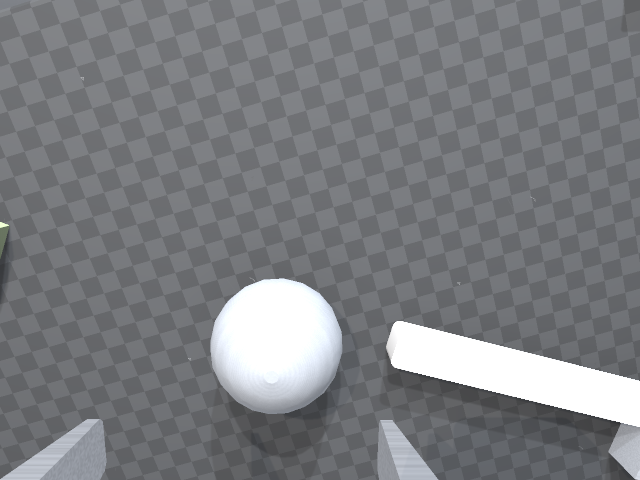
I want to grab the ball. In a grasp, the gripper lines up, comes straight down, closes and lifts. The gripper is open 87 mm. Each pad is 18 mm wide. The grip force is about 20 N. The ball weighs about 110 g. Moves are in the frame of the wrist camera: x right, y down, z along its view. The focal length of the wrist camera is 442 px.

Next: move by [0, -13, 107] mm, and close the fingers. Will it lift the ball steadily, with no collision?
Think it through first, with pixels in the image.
Open fingertips: [197, 332] and [352, 333]
Their height above the table: 25 mm
Way in: clear.
The fingers overlap it by 45 mm from their tips.
Width at the pads: 69 mm
Once gripped, the pads press on it head-on.
Weight: about 110 g
Center of mass: [277, 343], 2 mm horizontally from the middle of where it's gripped
The pads can hold that.
Answer: Yes

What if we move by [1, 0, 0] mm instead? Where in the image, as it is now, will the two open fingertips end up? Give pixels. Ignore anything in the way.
[107, 441] and [381, 442]

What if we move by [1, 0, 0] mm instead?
[108, 441] and [381, 442]

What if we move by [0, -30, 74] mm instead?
[179, 309] and [358, 311]

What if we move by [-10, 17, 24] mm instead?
[110, 458] and [343, 459]

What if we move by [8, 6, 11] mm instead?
[142, 443] and [396, 444]

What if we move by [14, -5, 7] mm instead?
[158, 417] and [417, 418]
